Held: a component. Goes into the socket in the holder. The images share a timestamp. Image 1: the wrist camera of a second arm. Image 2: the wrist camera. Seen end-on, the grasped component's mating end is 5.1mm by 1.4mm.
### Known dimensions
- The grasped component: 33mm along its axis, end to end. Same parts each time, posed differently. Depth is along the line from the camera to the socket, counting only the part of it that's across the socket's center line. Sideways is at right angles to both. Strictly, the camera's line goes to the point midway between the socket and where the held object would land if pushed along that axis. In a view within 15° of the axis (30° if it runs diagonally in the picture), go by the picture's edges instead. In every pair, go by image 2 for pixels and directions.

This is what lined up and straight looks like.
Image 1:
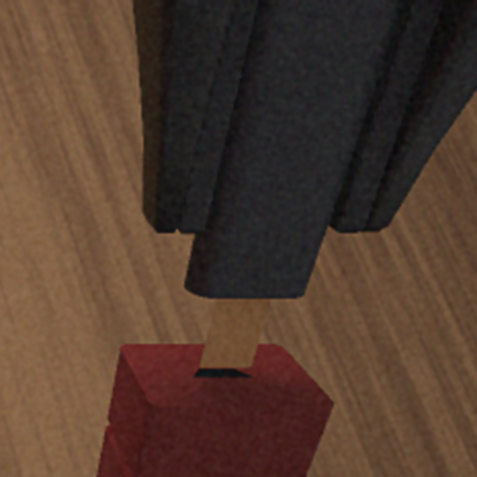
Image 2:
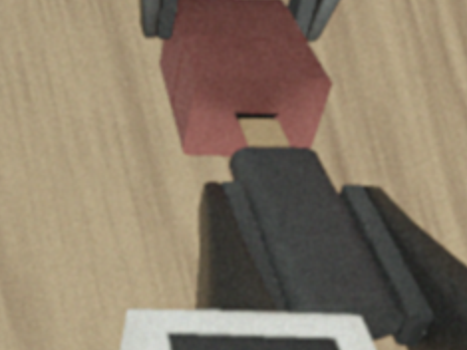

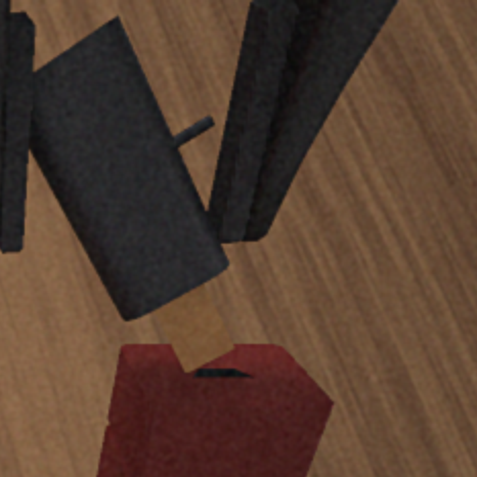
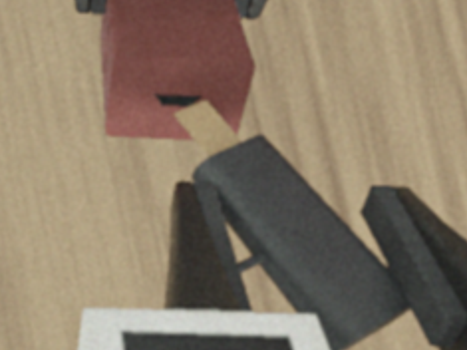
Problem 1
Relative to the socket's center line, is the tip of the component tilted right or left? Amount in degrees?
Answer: 26.4° left
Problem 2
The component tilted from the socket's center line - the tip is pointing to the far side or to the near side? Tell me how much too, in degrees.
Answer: 23.8° to the near side
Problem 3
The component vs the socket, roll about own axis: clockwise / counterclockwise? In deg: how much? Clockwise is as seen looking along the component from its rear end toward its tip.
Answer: 0.6° clockwise
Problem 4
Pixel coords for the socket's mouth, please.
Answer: (176, 100)
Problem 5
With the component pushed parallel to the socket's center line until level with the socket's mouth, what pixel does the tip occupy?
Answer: (187, 103)

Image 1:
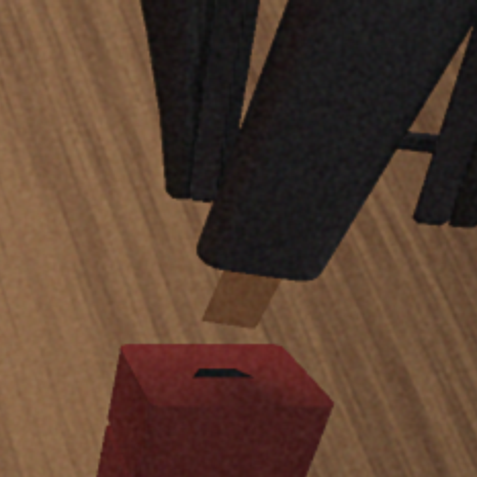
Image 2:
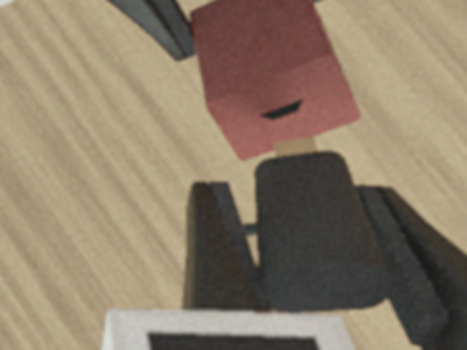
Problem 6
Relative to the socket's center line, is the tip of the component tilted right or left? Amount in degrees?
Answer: 2.3° right
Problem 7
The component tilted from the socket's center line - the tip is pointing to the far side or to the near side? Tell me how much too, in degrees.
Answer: 20.7° to the far side
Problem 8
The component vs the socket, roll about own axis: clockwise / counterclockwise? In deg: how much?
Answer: 14.0° clockwise
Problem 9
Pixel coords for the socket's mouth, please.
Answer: (283, 111)
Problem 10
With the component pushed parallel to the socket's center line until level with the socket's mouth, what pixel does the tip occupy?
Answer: (286, 118)
